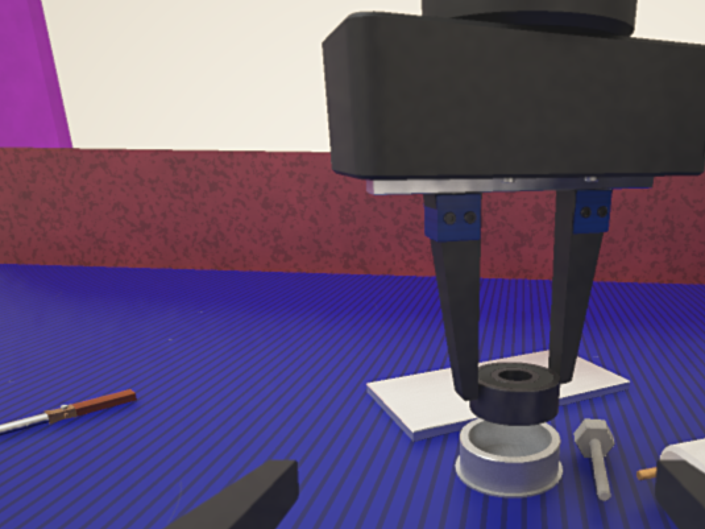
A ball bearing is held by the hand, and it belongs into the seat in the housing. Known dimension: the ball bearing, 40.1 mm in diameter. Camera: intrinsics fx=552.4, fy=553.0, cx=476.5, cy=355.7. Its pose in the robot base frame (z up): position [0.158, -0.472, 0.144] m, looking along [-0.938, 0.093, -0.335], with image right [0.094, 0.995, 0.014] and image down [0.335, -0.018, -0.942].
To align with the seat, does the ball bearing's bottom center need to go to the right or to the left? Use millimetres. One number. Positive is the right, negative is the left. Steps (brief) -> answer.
Bottom at (513, 407), seat at (509, 435)
Gap along the axis ≈ 21.5 mm
Pushed straight in, it lands at (512, 450)
Its miss has a component of 2.7 px to the right
Scale that way ≈ 2.1 px/mm
Offset = 2.7 / 2.1 = 1.3 mm
Answer: -1.3

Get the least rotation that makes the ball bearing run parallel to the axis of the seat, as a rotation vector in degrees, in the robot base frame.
[1, 2, 0]

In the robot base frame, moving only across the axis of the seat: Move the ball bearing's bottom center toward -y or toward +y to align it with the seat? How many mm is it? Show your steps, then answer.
Move to the right ≈ -1.3 mm, along [0.17, 0.99, 0.00]
Move away from the viewer ≈ 14.0 mm, along [-0.99, 0.17, 0.00]
y: -1.3 × 0.99 + 14.0 × 0.17 = 1.1 mm
Answer: +y, 1.1 mm

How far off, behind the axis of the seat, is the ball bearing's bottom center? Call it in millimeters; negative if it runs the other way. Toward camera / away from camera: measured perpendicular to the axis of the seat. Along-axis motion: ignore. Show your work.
Bottom at (513, 407), seat at (509, 435)
Gap along the axis ≈ 21.5 mm
Pushed straight in, it lands at (512, 450)
Its miss has a component of 14.2 px toward the viewer
Scale that way ≈ 1.01 px/mm
Offset = 14.2 / 1.01 = 14.1 mm
Answer: -14.1

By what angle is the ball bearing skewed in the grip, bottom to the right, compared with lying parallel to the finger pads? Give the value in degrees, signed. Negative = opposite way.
-3

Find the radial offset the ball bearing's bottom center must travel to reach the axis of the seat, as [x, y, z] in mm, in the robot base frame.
[-14.1, 1.1, 0.0]

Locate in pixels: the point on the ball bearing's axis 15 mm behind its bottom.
(515, 376)

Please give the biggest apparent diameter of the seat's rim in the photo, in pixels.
84 px

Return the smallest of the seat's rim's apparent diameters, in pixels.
39 px

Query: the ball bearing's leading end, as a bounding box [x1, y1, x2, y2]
[469, 392, 558, 426]

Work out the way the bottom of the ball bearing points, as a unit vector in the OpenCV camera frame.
[-0.03, 0.96, 0.29]

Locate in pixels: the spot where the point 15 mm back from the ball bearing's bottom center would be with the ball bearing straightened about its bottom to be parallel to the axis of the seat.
(514, 376)

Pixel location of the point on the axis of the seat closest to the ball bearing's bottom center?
(511, 395)
